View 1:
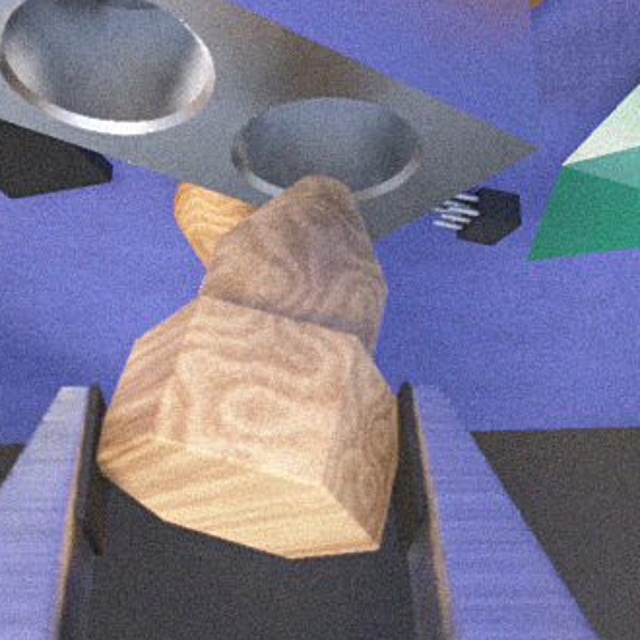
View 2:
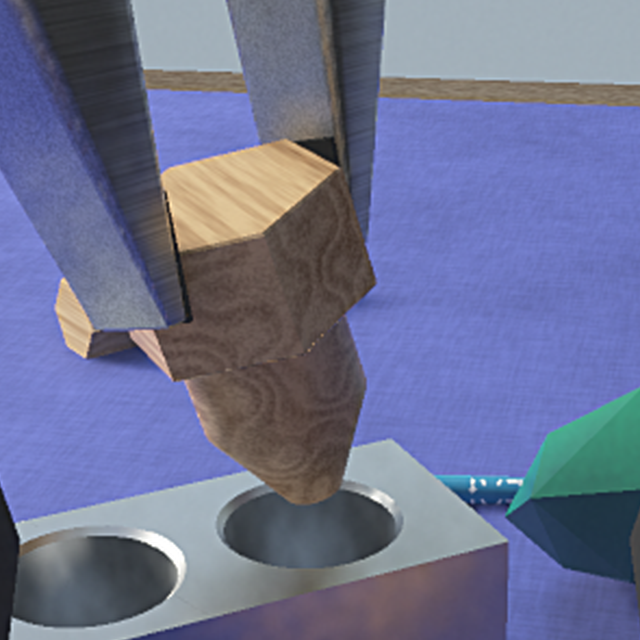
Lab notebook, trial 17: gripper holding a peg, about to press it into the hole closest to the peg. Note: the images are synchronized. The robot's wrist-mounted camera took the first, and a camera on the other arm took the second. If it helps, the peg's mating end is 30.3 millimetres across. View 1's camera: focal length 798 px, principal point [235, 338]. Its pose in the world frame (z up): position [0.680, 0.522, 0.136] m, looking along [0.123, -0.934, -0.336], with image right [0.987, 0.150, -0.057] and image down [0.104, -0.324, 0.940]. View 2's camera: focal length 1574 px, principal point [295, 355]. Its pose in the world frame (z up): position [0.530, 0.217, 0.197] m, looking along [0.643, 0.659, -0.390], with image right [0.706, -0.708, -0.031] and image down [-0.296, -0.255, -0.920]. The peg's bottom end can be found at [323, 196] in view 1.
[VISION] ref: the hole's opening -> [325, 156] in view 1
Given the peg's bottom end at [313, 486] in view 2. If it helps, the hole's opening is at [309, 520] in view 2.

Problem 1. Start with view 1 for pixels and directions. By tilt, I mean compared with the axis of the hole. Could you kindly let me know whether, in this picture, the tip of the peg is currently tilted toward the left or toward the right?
The tip is tilted toward the right.
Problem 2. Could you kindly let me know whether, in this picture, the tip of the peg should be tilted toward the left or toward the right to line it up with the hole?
The tip should be tilted toward the left.
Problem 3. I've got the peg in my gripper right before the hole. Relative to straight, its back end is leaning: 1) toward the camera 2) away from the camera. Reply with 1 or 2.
1
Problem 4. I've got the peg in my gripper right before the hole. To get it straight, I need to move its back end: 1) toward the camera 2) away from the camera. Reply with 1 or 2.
2
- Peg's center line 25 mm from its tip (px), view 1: [288, 311]
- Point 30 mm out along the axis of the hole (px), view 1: [321, 310]
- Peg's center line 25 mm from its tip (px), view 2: [273, 371]
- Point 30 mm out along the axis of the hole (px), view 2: [304, 372]
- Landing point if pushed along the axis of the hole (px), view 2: [314, 522]
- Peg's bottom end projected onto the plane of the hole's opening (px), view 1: [324, 160]
